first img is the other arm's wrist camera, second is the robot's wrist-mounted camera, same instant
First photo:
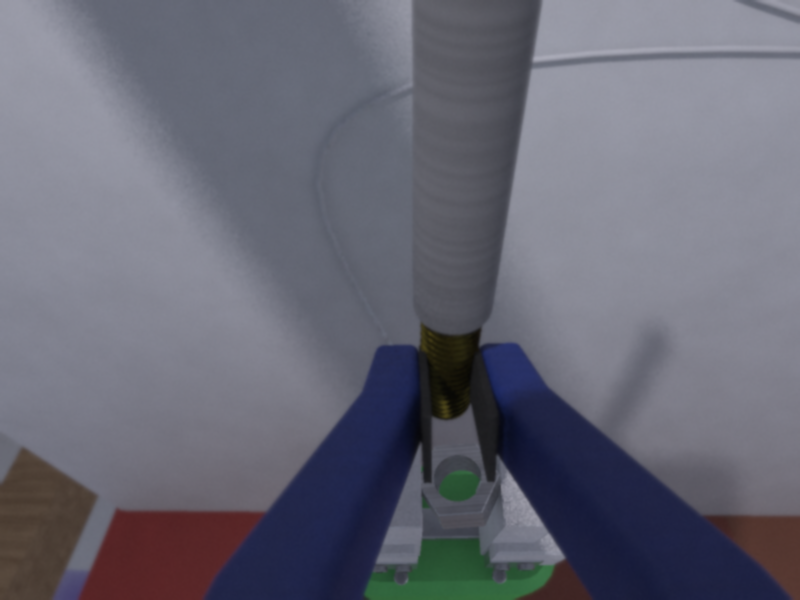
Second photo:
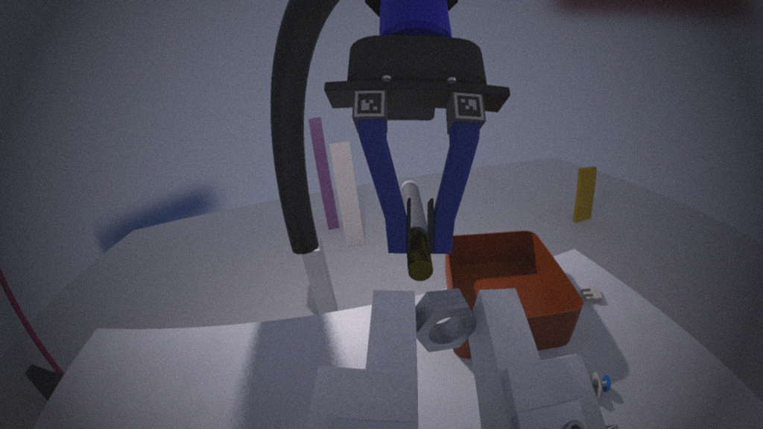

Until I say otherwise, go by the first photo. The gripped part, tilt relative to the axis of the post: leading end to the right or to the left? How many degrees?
left, 9.3 degrees

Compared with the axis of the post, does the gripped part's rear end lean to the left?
no

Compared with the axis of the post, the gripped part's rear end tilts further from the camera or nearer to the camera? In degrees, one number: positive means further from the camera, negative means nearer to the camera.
+2.2
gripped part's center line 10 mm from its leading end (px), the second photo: (447, 330)
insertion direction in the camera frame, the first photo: [-0.02, -0.65, -0.76]
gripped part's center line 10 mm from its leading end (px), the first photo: (461, 492)
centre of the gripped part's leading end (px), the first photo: (457, 477)
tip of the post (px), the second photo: (420, 271)
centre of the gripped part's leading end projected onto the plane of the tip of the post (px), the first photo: (465, 416)
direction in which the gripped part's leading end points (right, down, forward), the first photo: [-0.18, -0.63, -0.76]
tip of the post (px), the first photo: (445, 398)

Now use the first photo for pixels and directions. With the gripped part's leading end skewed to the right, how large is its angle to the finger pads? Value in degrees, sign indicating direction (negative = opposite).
-9.6

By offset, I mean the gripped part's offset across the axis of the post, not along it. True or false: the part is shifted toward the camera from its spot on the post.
True

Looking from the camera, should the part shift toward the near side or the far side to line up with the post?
Far side
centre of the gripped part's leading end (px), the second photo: (439, 310)
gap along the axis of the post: 32.6 mm
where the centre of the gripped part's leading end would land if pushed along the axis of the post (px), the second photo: (430, 262)
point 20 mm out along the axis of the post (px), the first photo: (442, 439)
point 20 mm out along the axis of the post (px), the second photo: (423, 299)
